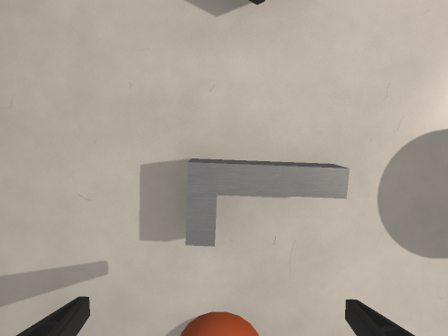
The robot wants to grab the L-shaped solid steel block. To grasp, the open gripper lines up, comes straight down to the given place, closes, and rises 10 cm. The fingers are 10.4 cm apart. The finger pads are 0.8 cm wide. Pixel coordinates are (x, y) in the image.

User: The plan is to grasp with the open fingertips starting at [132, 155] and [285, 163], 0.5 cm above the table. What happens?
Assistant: A finger hits the L-shaped solid steel block on the way in.
